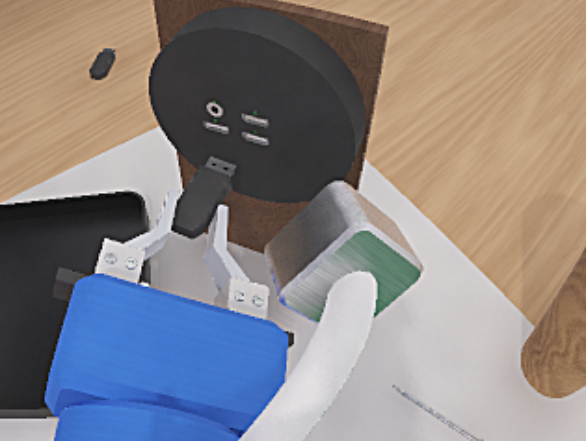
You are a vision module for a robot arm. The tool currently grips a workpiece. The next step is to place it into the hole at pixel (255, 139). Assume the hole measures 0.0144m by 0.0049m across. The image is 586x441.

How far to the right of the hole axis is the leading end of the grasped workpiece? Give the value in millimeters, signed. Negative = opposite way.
-7.2

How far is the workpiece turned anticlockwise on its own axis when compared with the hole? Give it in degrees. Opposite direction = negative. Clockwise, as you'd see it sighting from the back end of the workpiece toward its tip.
-3

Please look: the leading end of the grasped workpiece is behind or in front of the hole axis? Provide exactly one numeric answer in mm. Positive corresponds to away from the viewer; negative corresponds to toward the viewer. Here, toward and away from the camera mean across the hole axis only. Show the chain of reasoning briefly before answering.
Tip at [223, 163], hole at [255, 139]
Gap along the axis ≈ 15.9 mm
Pushed straight in, it lands at [237, 142]
Its miss has a component of 12.6 px away from the viewer
Scale that way ≈ 1.28 px/mm
Offset = 12.6 / 1.28 = 9.8 mm
So: 9.8
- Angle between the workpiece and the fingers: 19 deg
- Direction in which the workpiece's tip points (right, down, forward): [0.43, -0.73, 0.54]
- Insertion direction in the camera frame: [0.42, -0.72, 0.55]
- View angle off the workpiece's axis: 54 deg
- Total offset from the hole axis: 12.2 mm
